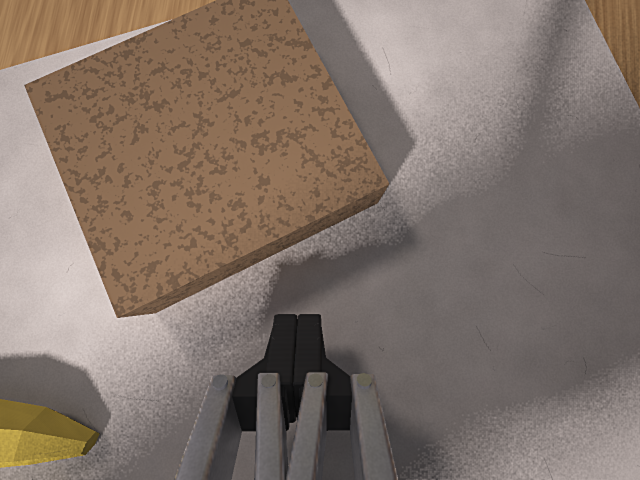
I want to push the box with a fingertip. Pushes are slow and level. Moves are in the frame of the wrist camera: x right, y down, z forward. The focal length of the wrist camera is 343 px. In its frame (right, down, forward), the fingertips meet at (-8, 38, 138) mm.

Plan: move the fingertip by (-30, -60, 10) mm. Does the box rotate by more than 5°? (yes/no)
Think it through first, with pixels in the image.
The push goes from (299, 334) to (229, 188).
In the image, it goes mostly up.
The center of mass is at (213, 148).
The push's line passes through the center of mass.
Pushing up, through the center of mass, slides it with almost no turn.
Answer: no
